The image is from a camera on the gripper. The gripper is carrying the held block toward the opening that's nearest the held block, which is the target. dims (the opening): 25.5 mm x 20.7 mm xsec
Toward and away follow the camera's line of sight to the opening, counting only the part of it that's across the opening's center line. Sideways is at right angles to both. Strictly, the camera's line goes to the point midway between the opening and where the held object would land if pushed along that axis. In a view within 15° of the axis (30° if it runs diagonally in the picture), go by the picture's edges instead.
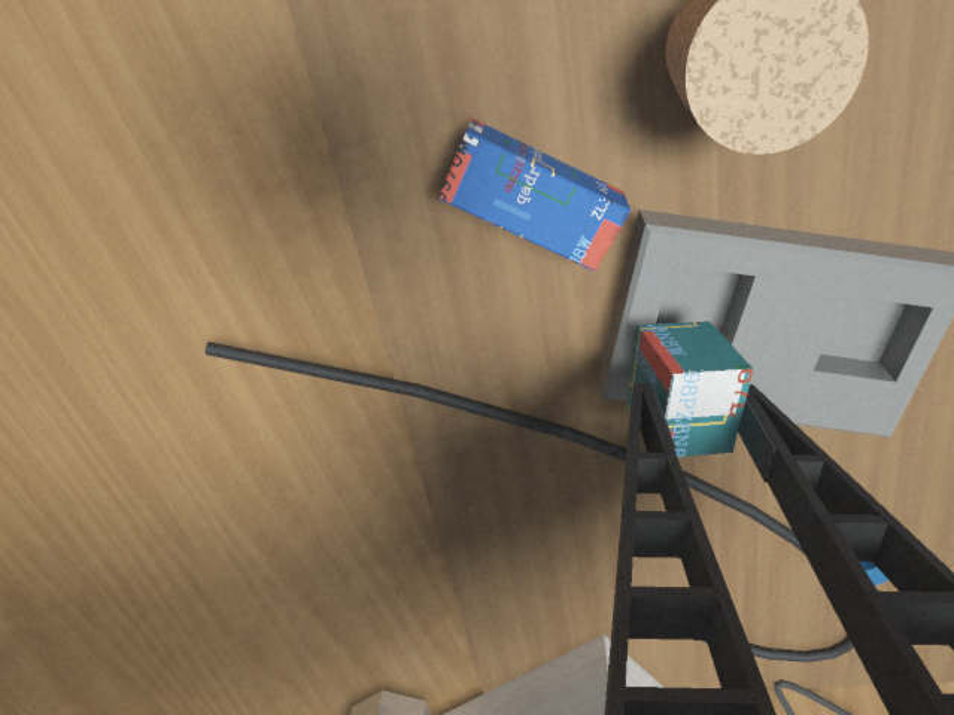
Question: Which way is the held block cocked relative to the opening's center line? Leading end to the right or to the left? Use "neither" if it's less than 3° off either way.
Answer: left
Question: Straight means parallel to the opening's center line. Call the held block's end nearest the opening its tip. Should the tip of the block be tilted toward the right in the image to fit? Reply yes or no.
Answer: yes
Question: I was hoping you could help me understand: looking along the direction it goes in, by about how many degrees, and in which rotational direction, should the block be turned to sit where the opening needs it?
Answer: 6° clockwise
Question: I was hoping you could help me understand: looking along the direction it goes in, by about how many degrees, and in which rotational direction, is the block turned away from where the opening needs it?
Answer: 6° counterclockwise
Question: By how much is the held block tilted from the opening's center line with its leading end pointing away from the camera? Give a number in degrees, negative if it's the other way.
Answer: -6
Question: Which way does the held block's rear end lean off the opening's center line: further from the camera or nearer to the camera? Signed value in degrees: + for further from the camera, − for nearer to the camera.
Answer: 6
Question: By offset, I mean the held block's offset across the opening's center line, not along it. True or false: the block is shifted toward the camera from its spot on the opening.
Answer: False
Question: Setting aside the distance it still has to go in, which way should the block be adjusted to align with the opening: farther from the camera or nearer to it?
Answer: Nearer
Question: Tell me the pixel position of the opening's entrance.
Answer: [699, 316]
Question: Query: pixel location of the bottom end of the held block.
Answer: [666, 363]
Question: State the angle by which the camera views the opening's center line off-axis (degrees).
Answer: 29
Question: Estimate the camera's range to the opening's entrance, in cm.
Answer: 18.3 cm
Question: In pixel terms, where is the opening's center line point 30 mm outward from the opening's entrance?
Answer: [728, 378]
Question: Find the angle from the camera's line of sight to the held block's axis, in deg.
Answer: 38
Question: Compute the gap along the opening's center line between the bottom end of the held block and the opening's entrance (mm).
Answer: 4
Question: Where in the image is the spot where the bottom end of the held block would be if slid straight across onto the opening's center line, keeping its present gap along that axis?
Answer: [702, 324]
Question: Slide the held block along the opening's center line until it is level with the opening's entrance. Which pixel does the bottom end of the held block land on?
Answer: [664, 355]
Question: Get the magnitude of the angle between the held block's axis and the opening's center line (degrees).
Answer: 12
